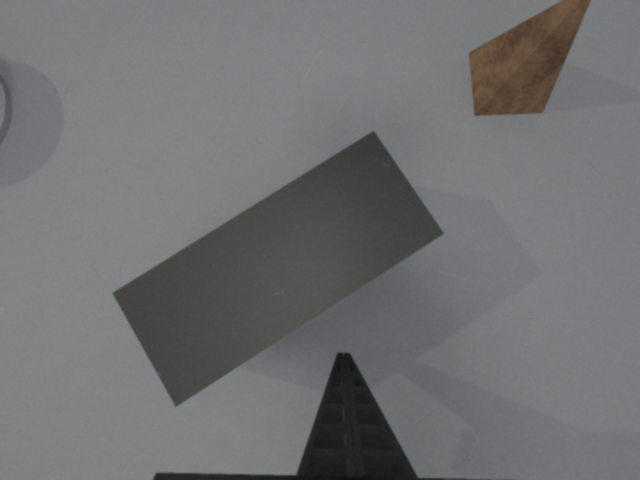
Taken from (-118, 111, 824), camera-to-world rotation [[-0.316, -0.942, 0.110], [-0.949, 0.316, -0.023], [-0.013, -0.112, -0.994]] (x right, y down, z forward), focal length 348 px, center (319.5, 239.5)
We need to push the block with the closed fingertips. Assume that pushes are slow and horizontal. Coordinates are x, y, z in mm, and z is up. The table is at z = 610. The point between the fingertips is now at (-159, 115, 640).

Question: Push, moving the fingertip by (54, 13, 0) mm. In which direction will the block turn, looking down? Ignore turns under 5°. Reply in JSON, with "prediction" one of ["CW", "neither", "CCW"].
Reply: {"prediction": "neither"}

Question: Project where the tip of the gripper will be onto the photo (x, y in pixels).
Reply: (287, 266)
